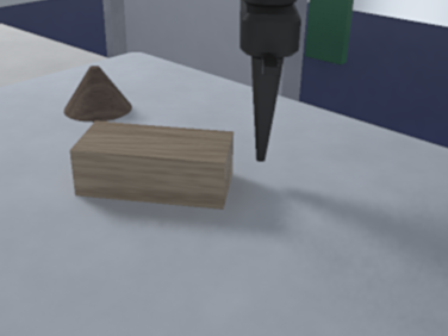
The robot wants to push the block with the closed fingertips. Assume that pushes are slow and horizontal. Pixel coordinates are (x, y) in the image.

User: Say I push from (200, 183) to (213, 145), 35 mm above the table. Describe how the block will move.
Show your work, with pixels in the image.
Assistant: In the image, it goes mostly up.
The center of mass is at (156, 162). Projected to the push's height, it's at (155, 149).
The push's line passes right of the center of mass.
Pushing up, right of the center of mass, turns it counterclockwise.
Answer: It slides, and turns counterclockwise by about 35° (seen from above).
